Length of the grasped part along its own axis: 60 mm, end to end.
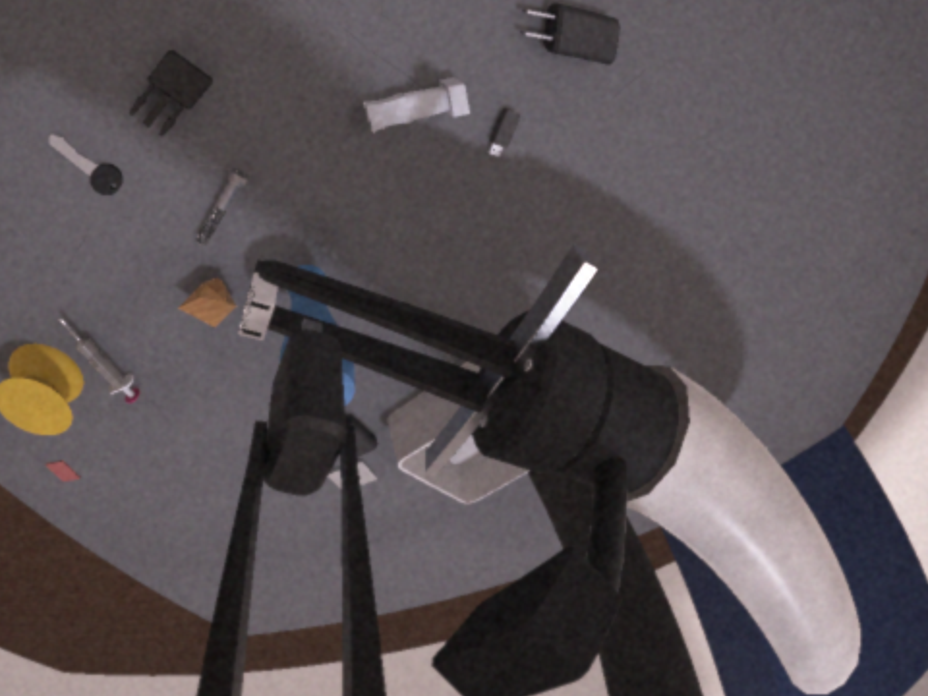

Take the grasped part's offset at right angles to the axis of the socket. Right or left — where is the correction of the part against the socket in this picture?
Left
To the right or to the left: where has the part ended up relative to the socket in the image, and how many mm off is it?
To the right, 18.5 mm
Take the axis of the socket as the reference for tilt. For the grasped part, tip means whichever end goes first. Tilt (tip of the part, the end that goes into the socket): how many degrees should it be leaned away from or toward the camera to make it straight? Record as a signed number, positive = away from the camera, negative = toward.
-7°
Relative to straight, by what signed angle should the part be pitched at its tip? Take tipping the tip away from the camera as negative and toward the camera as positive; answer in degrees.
+7°
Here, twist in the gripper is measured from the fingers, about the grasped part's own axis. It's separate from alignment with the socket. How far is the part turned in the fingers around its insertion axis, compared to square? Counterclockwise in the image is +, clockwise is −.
-16°
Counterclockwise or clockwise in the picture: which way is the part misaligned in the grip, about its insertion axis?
clockwise
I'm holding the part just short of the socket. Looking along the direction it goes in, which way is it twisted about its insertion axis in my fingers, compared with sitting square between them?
Clockwise
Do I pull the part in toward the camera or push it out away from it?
Pull it in toward the camera, 3.6 mm.
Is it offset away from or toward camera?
Away
